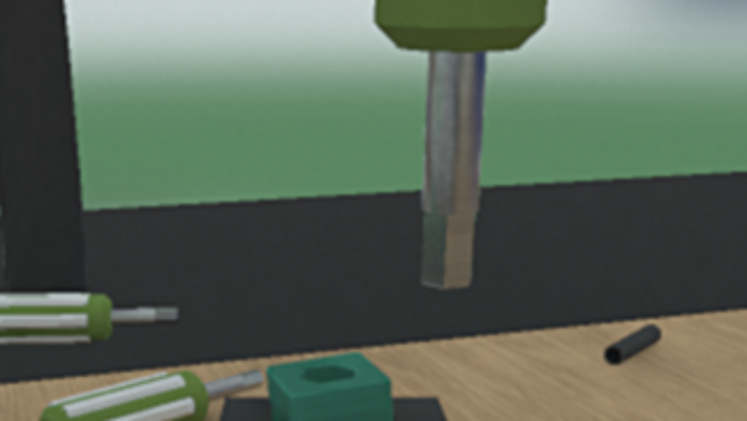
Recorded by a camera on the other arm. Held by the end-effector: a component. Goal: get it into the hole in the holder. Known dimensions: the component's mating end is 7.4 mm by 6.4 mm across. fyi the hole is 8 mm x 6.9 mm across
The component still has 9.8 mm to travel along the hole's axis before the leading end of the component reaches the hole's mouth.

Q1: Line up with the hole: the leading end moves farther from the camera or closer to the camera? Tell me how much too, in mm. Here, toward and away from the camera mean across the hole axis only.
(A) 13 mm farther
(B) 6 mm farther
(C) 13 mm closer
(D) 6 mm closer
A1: D

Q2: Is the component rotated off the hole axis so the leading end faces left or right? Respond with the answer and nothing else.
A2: left

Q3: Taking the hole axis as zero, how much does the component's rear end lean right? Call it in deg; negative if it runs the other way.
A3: 4

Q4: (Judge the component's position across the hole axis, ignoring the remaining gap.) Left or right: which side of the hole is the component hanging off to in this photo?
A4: right

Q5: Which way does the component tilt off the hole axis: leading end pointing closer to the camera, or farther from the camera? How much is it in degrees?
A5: 0°

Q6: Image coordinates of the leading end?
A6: (446, 282)

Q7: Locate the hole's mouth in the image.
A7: (326, 371)

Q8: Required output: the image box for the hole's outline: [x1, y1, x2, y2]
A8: [299, 361, 354, 381]

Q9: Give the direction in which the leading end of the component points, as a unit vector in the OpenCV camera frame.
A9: [0.00, 0.94, 0.35]

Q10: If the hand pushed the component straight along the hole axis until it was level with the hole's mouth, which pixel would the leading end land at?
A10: (447, 351)

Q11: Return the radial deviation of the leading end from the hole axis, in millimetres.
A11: 18 mm
